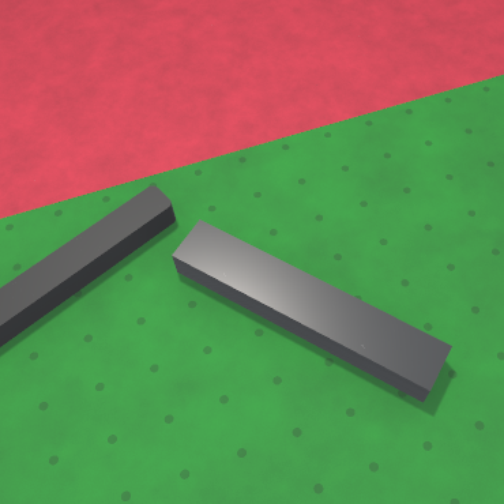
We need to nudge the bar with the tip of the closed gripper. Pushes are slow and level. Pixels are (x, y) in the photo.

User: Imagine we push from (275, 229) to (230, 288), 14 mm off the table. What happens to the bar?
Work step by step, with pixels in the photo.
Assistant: In the photo, it goes mostly down.
The center of mass is at (306, 306).
The push's line passes left of the center of mass.
Pushing down, left of the center of mass, turns it counterclockwise.
Answer: It slides, and turns counterclockwise by about 20° (seen from above).
